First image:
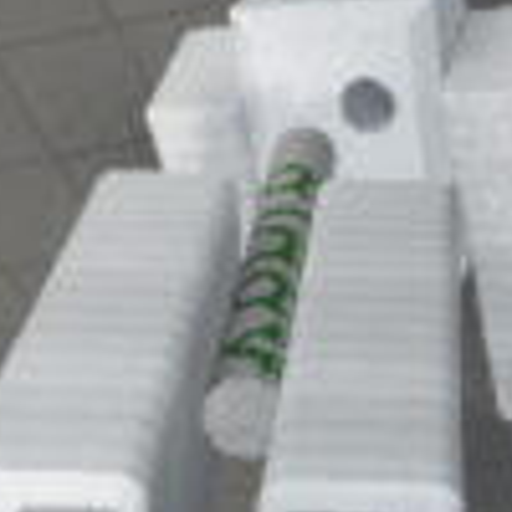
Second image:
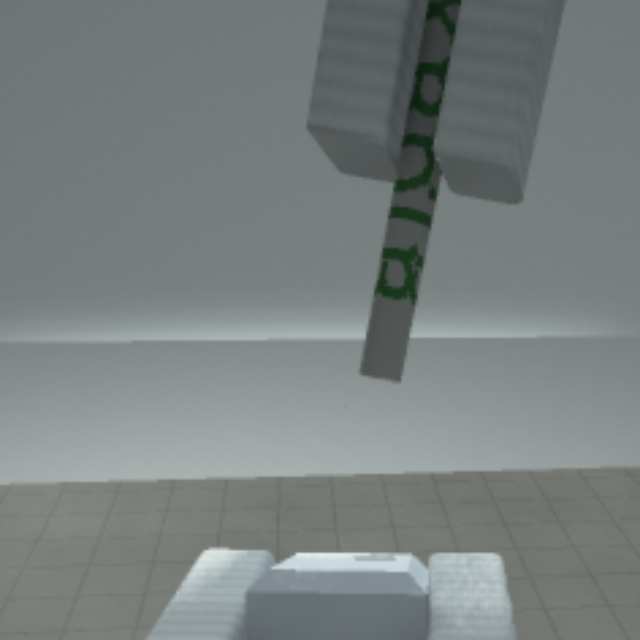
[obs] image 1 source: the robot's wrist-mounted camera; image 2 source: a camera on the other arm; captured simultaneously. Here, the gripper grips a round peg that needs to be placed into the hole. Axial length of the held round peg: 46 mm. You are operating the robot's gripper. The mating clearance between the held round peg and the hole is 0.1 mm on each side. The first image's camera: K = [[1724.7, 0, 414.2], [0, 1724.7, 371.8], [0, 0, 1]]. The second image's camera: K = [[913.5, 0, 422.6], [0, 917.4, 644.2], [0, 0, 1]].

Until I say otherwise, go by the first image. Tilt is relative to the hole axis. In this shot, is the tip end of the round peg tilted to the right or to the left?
It's tilted to the left.

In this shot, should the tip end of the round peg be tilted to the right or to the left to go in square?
It should be tilted to the right.

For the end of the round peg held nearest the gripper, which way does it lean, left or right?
right

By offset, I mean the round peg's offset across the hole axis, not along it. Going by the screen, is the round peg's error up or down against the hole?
The error is up on the screen.

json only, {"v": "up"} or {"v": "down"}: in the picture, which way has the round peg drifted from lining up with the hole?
{"v": "up"}

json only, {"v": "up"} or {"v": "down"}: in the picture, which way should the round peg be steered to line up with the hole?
{"v": "down"}
